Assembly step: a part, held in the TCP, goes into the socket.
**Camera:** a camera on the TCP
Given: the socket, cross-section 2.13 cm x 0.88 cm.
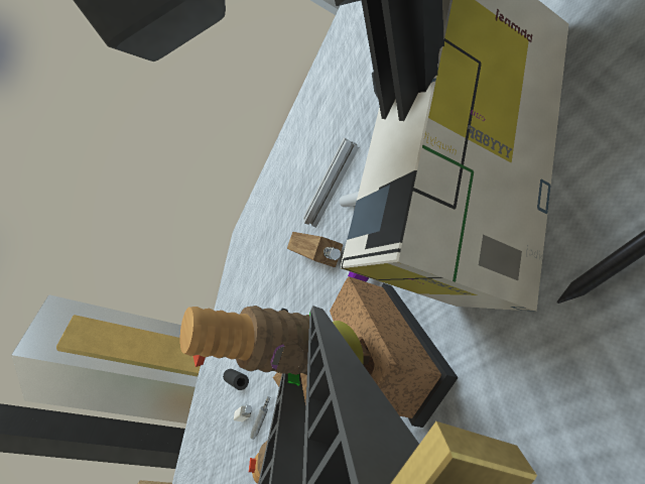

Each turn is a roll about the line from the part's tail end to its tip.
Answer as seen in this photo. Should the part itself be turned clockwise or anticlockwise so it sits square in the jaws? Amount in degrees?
Clockwise, 12°
